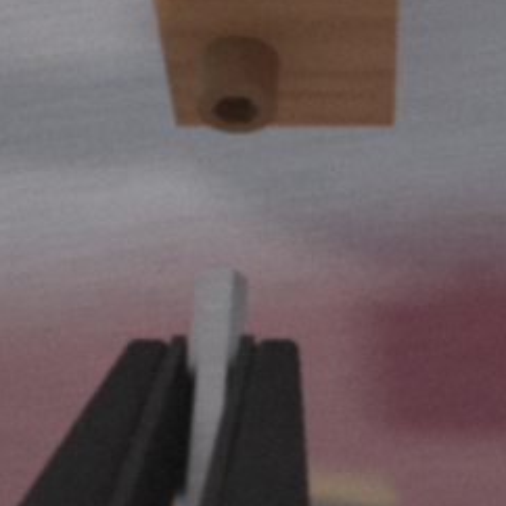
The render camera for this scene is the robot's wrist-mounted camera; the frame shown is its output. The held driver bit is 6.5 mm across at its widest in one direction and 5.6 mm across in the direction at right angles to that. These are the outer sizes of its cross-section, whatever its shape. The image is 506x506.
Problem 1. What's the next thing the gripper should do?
It's lined up and straight, so push it straight in.
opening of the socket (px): (236, 110)
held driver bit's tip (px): (222, 276)
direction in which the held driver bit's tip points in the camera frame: [0.00, -0.77, 0.64]
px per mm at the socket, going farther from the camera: 4.5
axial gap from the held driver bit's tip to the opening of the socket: 26.6 mm
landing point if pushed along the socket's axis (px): (236, 110)
